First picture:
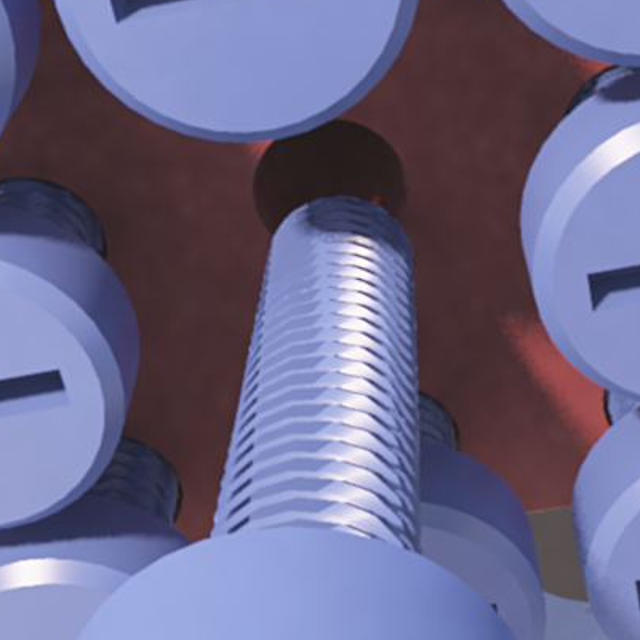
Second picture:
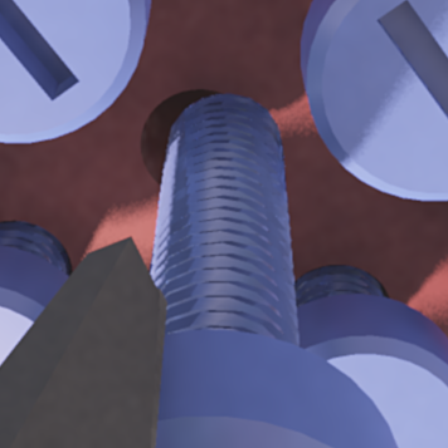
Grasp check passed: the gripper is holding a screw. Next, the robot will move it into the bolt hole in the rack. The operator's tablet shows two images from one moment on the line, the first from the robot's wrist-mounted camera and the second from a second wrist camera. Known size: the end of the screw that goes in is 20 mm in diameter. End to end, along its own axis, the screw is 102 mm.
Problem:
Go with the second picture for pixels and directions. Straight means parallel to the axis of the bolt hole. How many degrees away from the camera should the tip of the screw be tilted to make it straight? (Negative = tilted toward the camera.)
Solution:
2°
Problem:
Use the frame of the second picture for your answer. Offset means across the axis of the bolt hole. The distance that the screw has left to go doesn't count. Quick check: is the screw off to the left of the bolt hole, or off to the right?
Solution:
It's off to the right.
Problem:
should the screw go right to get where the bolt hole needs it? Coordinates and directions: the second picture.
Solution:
no
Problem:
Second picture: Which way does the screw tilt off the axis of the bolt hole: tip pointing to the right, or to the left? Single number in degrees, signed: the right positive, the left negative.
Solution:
1
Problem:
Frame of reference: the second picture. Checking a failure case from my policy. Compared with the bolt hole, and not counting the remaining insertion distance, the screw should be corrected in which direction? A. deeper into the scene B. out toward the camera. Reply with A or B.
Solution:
A
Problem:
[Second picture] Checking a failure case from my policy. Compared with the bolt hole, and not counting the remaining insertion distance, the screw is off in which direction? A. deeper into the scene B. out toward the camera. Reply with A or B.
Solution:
B
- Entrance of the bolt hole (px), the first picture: (330, 190)
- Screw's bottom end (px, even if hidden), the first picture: (341, 260)
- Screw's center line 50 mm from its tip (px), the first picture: (323, 468)
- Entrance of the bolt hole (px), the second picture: (199, 145)
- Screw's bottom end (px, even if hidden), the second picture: (225, 144)
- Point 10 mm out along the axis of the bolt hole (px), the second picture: (198, 166)
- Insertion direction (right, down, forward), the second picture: [0.00, -0.31, 0.95]
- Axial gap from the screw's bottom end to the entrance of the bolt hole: 10 mm
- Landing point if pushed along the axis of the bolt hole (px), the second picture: (225, 124)
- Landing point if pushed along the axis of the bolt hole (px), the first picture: (342, 228)
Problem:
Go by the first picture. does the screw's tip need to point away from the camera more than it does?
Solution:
no
